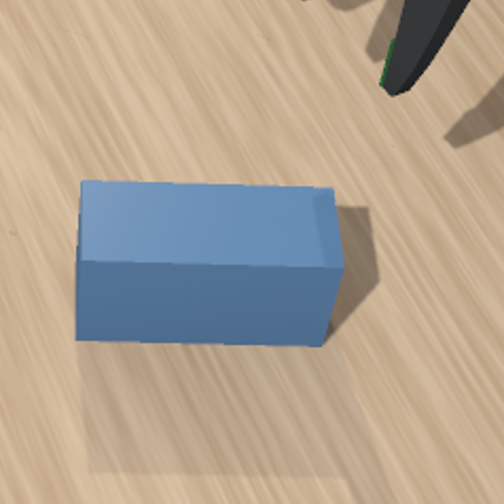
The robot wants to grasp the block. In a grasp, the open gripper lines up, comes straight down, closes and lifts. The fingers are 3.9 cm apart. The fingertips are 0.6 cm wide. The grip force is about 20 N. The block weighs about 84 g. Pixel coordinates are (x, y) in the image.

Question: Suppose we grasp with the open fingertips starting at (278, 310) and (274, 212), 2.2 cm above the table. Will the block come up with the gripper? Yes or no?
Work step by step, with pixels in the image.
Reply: Way in: clear.
The fingers overlap it by 1.7 cm from their tips.
Width at the pads: 3.1 cm
Once gripped, the pads press on it head-on.
Weight: about 84 g
Center of mass: (203, 264), 2.2 cm horizontally from the middle of where it's gripped
The pads can hold that.
Answer: Yes
